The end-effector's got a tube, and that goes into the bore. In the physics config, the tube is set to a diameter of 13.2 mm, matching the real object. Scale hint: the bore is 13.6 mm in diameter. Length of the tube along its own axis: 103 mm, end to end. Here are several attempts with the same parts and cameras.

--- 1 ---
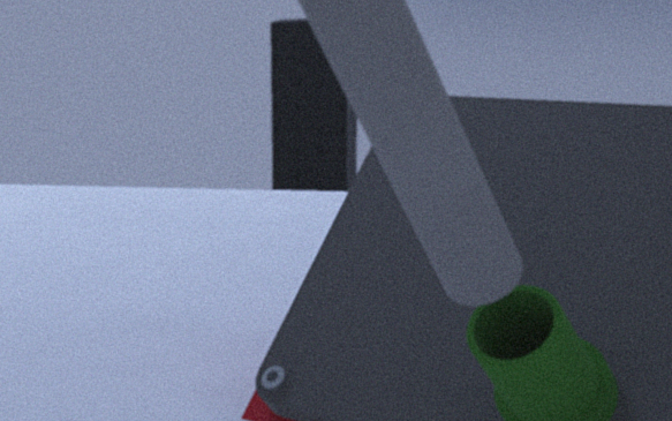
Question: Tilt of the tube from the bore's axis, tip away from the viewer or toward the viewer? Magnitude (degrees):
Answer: 6 degrees toward

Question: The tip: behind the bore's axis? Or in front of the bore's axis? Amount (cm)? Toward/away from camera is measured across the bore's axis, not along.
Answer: 0.4 cm behind
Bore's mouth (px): (513,324)

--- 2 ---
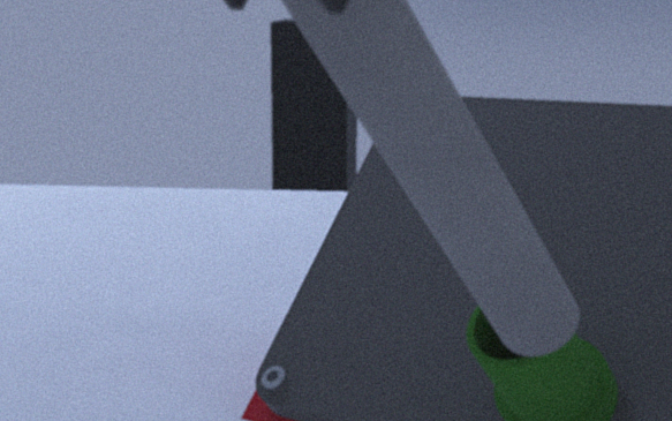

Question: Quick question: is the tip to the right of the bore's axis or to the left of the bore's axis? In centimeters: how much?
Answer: 0.4 cm right

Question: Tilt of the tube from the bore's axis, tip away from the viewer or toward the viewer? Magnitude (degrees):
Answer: 0 degrees

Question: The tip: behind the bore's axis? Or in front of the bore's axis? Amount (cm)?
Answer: 0.4 cm in front
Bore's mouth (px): (513,324)

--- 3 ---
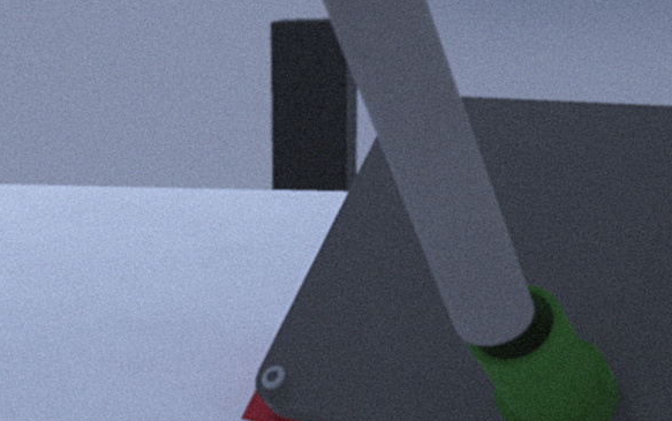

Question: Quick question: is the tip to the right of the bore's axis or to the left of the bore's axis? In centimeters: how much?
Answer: 0.2 cm left

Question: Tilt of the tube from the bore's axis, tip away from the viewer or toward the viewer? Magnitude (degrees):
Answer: 8 degrees toward

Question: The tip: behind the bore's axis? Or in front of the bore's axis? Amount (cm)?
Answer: 0.1 cm behind
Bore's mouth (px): (513,324)
